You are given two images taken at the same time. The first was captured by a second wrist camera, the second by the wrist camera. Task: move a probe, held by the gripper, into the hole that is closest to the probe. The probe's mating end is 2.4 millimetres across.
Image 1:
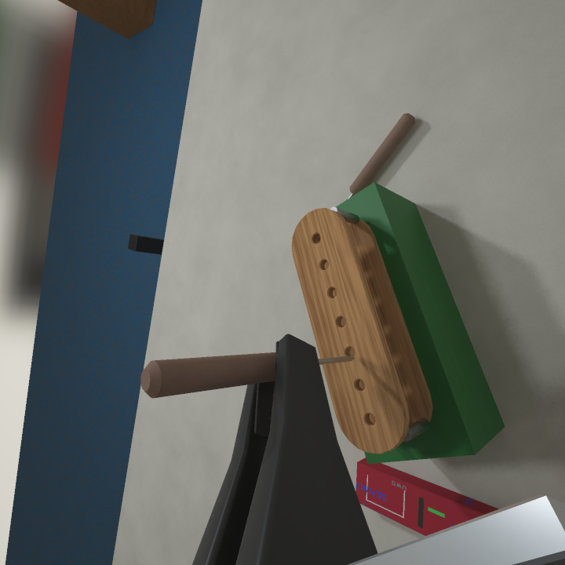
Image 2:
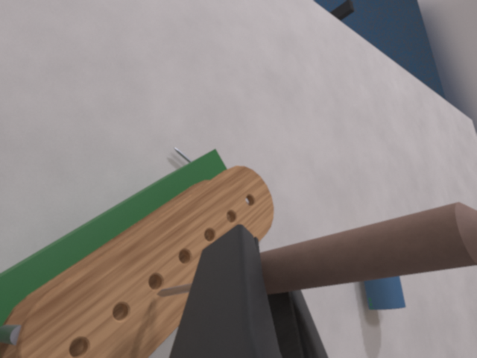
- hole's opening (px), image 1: (350, 352)
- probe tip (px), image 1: (354, 358)
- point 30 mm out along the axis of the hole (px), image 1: (307, 358)
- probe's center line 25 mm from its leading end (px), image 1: (318, 361)
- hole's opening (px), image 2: (156, 281)
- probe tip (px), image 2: (156, 294)
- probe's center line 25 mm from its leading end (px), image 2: (203, 285)
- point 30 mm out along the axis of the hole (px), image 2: (210, 273)
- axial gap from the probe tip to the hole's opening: 1.8 mm
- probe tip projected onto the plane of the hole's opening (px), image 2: (154, 294)
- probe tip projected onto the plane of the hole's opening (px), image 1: (357, 357)
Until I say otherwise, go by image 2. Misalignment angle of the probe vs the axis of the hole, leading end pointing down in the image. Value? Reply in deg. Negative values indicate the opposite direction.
3
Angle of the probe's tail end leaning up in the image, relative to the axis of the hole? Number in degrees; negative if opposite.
3
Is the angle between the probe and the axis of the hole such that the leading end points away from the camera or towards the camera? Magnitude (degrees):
1 degree towards
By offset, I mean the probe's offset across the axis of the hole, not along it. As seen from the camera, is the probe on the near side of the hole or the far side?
near
